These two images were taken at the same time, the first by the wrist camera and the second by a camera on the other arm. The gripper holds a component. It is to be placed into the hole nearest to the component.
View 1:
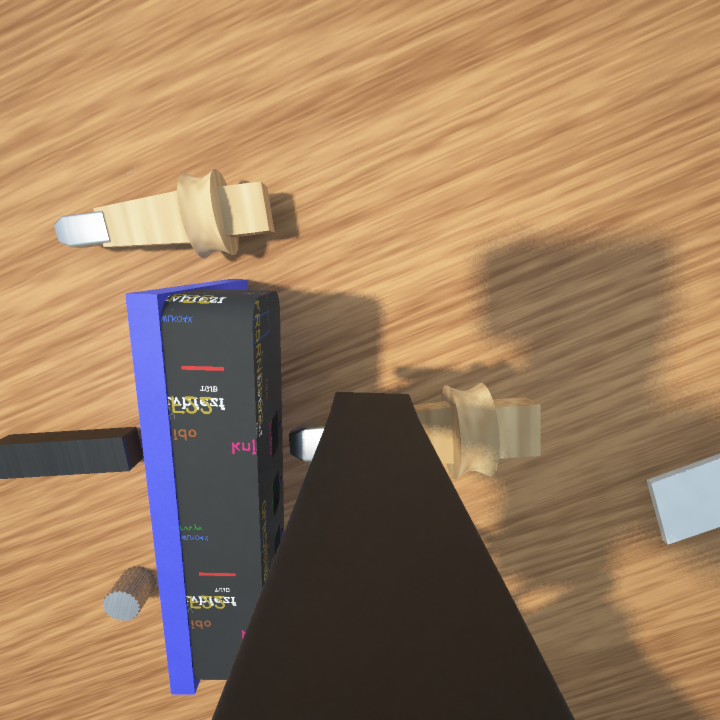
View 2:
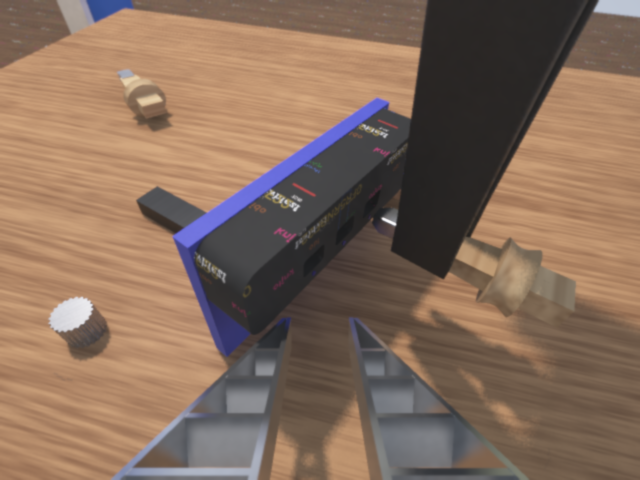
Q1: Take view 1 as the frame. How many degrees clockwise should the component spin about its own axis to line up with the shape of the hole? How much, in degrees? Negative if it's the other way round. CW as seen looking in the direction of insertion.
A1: -6

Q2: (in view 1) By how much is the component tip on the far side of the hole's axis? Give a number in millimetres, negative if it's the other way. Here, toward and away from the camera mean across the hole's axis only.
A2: 2.8

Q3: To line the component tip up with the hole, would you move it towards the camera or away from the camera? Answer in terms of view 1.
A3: Towards

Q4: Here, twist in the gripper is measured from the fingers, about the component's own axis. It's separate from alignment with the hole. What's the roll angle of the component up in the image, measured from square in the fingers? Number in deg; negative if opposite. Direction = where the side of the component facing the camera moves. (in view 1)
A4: 9

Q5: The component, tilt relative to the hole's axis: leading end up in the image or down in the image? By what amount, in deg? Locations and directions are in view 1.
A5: 5° down

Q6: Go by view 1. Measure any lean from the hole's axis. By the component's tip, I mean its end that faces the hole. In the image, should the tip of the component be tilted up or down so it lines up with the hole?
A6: up

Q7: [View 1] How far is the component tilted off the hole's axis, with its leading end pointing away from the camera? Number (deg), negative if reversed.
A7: 1

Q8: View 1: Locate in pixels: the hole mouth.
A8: (275, 433)

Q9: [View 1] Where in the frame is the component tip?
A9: (290, 442)

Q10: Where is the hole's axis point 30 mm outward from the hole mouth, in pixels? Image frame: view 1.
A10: (374, 436)

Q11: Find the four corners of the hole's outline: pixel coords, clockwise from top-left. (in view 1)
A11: (277, 409), (278, 445), (272, 459), (271, 420)

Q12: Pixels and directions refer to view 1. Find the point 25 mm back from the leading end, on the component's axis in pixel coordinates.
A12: (372, 436)

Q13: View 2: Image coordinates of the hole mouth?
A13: (371, 204)

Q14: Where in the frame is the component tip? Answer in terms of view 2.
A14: (375, 215)

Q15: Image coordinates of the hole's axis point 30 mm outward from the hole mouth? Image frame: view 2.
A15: (436, 237)

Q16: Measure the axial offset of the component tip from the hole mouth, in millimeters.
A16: 4.4

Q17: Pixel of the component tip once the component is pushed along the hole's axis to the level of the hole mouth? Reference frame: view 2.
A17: (366, 210)

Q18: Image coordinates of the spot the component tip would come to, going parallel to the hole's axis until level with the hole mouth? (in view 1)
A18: (276, 442)

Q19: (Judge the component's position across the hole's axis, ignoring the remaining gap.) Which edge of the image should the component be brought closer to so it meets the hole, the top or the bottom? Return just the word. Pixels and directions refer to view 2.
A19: top
